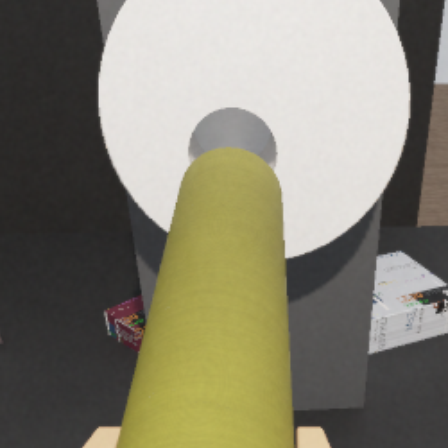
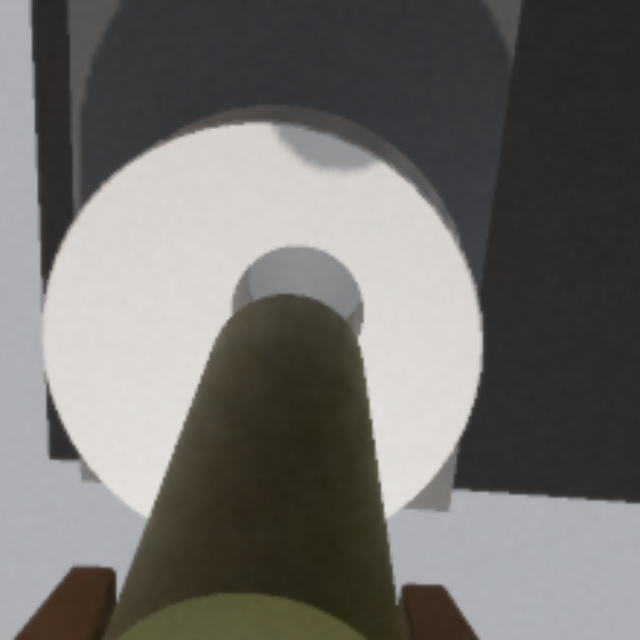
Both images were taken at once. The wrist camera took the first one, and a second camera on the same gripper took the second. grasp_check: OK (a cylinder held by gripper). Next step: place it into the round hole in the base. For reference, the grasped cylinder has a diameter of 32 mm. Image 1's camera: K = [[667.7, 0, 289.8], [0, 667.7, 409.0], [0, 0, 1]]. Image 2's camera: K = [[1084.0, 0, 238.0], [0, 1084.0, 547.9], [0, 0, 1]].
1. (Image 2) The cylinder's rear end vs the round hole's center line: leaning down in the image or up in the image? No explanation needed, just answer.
Up

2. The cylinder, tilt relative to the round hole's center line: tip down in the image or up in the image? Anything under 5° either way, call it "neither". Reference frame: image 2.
neither

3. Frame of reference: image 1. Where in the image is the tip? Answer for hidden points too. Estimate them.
(231, 199)

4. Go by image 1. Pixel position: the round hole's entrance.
(233, 154)

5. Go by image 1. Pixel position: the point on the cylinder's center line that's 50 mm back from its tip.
(223, 280)

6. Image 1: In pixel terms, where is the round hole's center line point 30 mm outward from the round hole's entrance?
(233, 183)

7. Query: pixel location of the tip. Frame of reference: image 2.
(286, 372)

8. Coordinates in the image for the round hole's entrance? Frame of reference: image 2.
(296, 313)

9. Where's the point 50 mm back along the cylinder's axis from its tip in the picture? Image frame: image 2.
(277, 452)

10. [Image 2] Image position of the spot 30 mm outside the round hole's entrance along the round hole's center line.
(287, 348)

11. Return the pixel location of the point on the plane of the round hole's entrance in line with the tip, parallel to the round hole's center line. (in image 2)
(300, 315)

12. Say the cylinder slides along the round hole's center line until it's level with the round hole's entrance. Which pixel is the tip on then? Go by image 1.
(230, 153)
